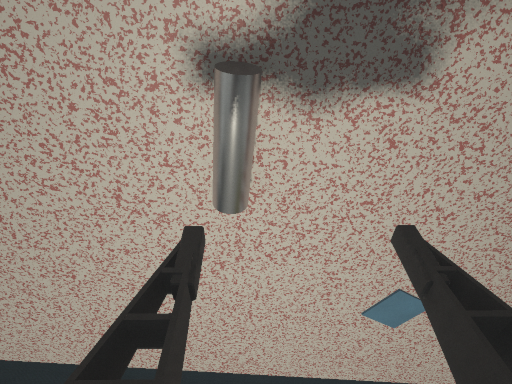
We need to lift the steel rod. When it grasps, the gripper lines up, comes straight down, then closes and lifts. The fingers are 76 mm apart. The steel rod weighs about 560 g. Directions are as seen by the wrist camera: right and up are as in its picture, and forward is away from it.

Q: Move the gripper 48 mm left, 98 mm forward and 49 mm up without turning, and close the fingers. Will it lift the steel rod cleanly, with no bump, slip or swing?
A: Yes

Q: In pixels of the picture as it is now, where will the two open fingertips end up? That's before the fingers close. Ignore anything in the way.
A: [161, 147] and [266, 147]

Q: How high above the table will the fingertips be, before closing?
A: 13 mm

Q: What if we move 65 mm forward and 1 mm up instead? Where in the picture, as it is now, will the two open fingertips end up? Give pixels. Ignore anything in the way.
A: [222, 216] and [345, 216]

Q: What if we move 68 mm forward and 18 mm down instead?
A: [223, 247] and [343, 246]

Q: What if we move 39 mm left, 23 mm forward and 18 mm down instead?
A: [131, 264] and [290, 263]

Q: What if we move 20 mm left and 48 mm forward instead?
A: [184, 221] and [318, 221]
